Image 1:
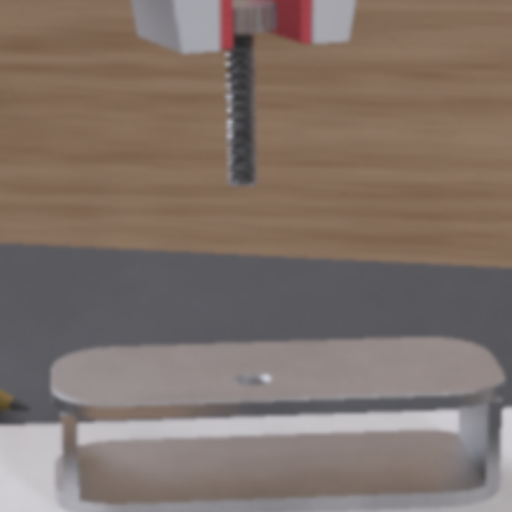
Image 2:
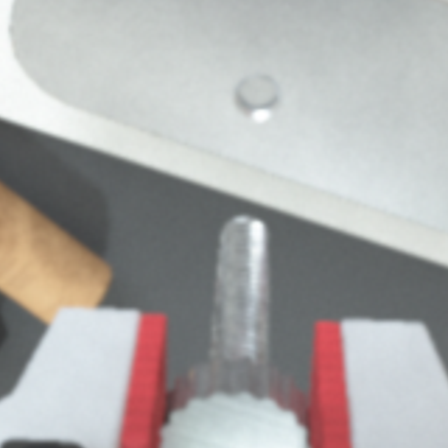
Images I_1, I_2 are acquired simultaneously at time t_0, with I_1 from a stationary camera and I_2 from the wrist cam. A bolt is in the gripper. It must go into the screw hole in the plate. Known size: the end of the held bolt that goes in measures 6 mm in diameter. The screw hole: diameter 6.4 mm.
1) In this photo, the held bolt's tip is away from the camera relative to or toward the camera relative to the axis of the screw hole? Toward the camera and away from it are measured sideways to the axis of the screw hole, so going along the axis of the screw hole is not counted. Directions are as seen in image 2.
Toward
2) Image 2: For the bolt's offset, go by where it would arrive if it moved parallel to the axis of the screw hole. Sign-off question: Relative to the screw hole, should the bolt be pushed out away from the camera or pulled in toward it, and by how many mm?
Out away from the camera, 1.5 mm
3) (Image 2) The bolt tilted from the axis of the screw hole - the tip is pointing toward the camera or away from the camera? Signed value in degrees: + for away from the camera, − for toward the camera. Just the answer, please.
+1
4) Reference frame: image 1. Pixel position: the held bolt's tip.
x=242, y=183
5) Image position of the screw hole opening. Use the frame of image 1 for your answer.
x=252, y=379
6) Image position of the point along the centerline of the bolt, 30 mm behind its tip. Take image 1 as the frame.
x=240, y=31
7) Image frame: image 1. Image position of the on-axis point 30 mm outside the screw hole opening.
x=251, y=237
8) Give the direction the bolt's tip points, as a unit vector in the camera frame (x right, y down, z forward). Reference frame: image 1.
[0.02, 0.95, 0.32]
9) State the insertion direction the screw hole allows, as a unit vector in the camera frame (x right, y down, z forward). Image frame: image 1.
[0.01, 0.94, 0.33]
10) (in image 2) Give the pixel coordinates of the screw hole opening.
x=257, y=96
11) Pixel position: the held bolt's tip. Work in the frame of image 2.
x=245, y=235
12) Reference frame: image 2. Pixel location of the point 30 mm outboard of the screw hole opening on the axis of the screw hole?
x=255, y=199
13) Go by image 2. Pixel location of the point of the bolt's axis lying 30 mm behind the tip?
x=236, y=408
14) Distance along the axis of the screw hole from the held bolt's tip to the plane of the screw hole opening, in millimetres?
40.7 mm
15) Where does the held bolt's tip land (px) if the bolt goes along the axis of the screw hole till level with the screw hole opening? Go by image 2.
x=251, y=88
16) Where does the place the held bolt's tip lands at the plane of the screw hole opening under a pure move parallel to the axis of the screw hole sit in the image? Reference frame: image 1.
x=244, y=377
